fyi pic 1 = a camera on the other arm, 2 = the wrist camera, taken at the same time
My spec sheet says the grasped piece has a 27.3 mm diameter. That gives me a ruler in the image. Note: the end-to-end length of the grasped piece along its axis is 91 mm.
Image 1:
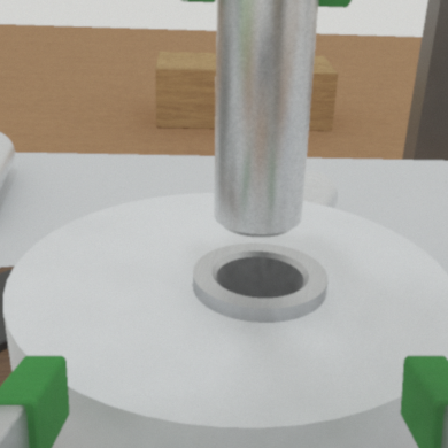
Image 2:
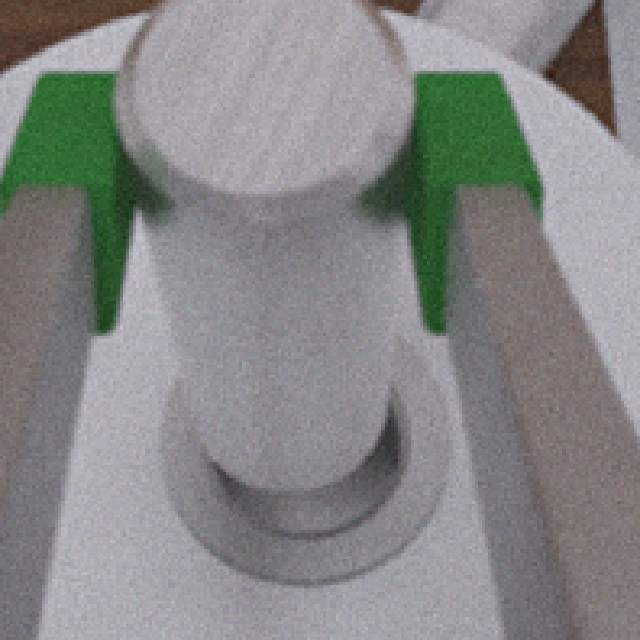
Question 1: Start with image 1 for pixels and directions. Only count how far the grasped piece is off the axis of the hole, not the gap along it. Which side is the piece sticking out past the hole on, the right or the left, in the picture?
left
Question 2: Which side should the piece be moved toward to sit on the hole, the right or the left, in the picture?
right
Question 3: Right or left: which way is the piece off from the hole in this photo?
It's off to the left.
